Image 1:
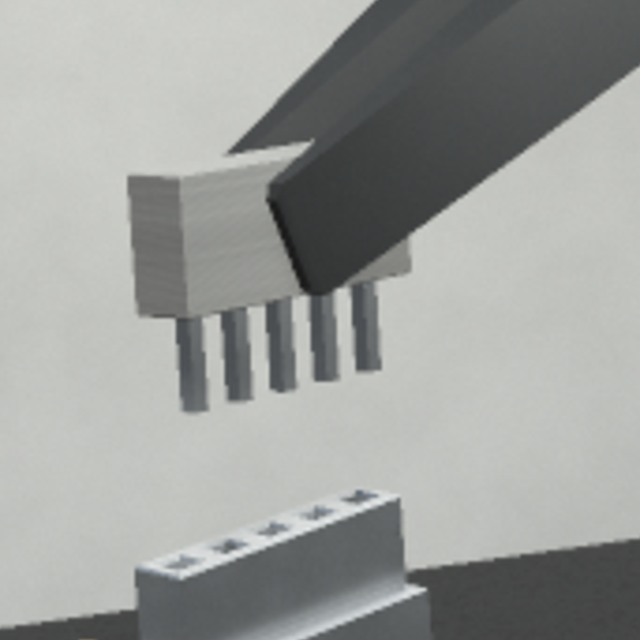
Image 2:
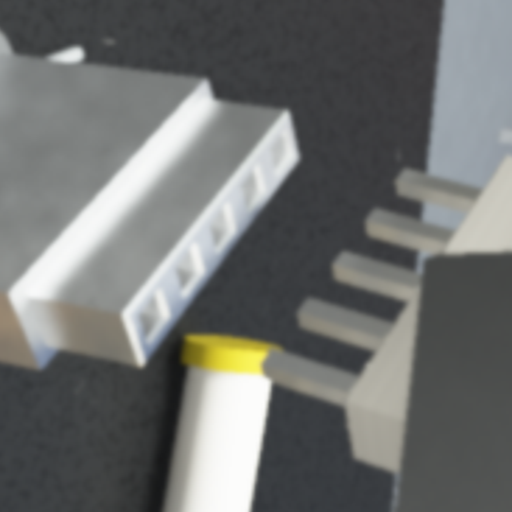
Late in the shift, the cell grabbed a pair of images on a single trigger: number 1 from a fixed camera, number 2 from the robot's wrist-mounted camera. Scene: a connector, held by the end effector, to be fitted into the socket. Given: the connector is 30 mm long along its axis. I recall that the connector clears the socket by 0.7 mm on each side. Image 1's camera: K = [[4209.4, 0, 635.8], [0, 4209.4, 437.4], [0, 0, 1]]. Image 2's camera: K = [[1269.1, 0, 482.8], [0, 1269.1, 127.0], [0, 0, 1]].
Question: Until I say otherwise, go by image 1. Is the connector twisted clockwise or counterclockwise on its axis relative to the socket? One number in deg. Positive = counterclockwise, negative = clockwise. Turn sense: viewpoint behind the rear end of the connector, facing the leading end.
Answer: 2
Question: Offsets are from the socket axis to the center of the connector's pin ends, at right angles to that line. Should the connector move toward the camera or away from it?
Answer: toward
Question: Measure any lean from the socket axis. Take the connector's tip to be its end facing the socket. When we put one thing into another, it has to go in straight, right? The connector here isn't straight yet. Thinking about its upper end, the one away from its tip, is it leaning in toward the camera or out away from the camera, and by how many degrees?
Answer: Out away from the camera, 6 degrees.
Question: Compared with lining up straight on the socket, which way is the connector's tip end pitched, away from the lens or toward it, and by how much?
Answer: Toward the lens, 6°
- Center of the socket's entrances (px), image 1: (270, 529)
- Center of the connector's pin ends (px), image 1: (283, 390)
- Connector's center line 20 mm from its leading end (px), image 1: (273, 234)
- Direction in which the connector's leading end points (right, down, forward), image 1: [0.05, 0.98, 0.18]
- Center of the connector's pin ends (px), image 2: (339, 265)
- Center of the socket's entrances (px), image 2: (222, 228)
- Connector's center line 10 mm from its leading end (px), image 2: (416, 288)
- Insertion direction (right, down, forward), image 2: [-0.94, -0.12, 0.32]
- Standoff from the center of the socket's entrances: 18 mm
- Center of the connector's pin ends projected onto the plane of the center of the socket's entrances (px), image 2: (206, 242)
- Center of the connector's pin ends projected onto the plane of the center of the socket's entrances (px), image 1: (293, 522)
